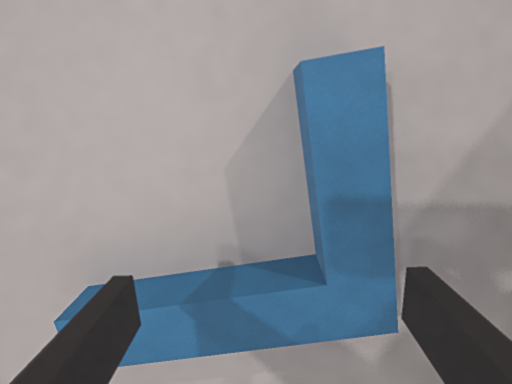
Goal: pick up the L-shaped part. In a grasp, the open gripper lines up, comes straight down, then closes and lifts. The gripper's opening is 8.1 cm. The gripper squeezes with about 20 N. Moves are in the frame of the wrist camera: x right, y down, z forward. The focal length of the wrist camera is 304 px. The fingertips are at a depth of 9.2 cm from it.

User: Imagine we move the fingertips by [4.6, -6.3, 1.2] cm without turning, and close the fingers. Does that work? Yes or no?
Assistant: Yes
